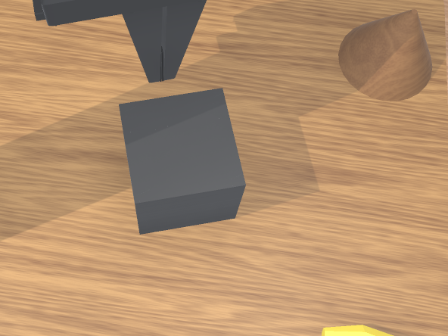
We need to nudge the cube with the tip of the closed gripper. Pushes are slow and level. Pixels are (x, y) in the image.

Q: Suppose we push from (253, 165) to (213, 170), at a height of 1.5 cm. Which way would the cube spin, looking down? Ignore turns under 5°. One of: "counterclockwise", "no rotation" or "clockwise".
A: no rotation
